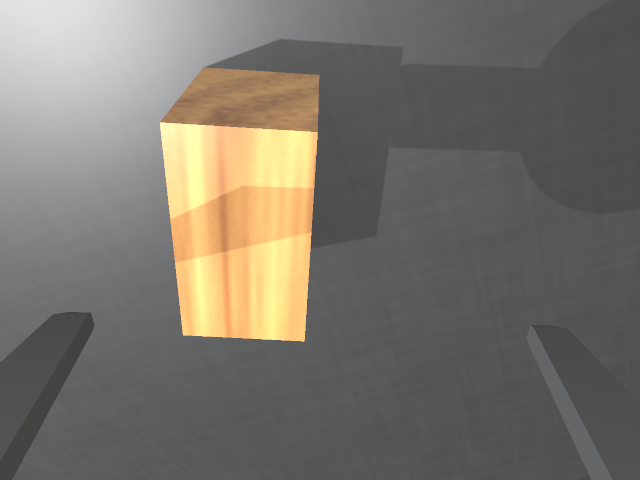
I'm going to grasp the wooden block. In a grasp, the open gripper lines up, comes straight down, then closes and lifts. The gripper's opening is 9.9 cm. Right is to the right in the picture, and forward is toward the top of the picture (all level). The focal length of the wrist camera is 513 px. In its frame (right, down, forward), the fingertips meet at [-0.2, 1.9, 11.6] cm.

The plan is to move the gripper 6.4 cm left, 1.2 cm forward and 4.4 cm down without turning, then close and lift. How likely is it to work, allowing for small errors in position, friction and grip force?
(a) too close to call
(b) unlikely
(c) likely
b

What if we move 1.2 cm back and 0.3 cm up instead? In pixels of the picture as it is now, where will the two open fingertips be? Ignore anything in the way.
[98, 365] and [521, 376]

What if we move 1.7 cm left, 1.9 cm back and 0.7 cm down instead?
[53, 357] and [437, 367]
